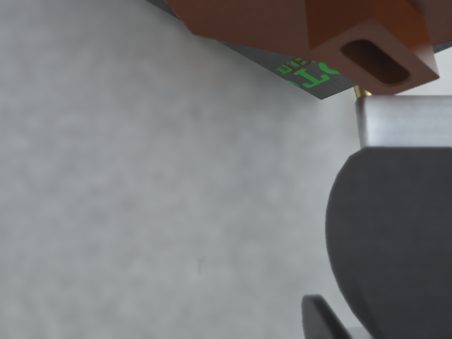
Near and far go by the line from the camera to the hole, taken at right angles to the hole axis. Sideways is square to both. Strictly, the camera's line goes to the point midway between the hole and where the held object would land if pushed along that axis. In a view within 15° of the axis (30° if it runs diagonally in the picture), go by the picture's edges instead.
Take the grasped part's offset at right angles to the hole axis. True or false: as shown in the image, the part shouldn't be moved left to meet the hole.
False

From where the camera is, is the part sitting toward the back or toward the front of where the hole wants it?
front

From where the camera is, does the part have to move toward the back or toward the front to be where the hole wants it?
back

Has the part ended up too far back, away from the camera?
No

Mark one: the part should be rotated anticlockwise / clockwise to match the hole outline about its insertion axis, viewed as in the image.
clockwise

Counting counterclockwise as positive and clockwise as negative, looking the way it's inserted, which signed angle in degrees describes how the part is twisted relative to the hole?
39°

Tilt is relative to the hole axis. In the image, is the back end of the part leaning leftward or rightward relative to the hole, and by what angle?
Leftward, 2°

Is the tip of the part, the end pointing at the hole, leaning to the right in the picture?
Yes

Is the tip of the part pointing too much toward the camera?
Yes

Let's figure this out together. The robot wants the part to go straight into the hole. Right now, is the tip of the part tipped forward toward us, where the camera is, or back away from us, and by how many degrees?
Forward toward us, 7 degrees.
